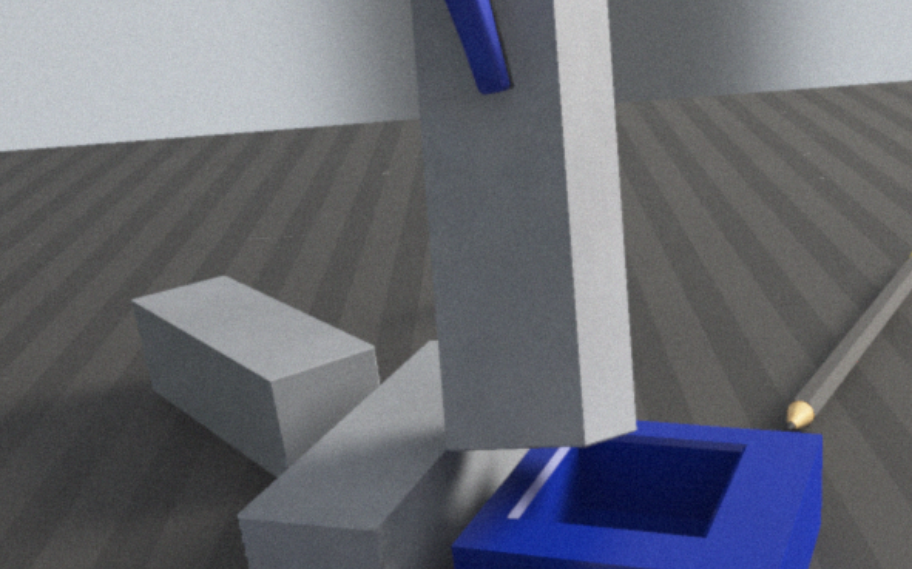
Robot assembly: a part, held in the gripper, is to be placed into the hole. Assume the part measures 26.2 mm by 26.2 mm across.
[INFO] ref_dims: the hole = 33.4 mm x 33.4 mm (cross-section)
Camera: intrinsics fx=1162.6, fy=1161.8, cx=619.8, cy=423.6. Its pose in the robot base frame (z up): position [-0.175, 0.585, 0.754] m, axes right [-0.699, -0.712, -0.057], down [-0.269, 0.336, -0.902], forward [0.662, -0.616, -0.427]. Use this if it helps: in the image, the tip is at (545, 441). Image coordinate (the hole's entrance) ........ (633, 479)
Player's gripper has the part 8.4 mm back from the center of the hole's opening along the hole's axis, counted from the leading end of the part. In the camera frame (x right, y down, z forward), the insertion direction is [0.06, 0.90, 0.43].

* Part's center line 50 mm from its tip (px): (524, 163)
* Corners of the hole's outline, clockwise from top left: (576, 433), (740, 446), (701, 534), (515, 514)
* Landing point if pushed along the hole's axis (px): (548, 481)

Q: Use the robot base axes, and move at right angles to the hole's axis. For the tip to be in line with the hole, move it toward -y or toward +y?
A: -y

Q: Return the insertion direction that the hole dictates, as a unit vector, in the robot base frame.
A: [0.00, 0.00, -1.00]

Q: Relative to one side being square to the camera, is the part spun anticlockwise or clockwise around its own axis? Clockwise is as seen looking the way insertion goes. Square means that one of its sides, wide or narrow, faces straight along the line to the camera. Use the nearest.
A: Clockwise

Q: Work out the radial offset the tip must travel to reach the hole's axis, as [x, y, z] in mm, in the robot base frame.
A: [-11.4, -10.7, 0.0]

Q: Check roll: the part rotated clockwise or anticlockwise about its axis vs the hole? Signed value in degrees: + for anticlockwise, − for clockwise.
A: -2

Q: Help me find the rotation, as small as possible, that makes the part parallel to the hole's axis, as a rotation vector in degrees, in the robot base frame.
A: [-14, -16, 0]

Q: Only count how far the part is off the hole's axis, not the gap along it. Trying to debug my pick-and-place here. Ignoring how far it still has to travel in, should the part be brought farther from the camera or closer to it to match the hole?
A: Closer

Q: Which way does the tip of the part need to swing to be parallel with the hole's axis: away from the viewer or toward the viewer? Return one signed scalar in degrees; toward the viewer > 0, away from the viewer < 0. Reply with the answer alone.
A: -21

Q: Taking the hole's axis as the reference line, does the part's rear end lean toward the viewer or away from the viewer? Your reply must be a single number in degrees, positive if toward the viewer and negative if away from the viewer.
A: -21
